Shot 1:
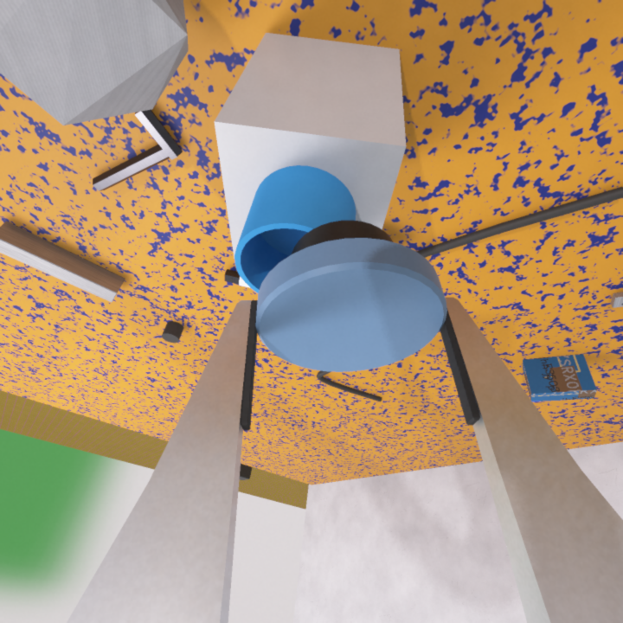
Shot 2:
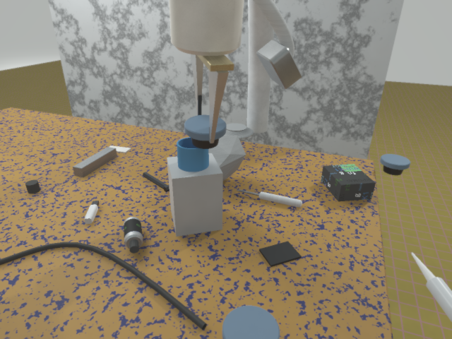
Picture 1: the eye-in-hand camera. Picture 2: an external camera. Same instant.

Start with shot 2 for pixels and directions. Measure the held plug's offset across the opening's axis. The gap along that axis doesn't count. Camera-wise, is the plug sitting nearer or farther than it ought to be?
nearer
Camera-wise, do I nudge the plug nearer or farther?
farther
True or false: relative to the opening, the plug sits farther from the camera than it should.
False
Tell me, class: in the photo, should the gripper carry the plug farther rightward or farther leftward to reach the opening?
It should carry it farther leftward.
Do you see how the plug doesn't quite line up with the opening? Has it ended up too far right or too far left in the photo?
It's ended up too far right.
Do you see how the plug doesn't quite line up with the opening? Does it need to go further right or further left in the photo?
It needs to go further left.
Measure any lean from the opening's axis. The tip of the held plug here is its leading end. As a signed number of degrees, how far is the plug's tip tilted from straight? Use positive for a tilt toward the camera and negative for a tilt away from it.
-8°
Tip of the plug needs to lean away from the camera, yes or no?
No
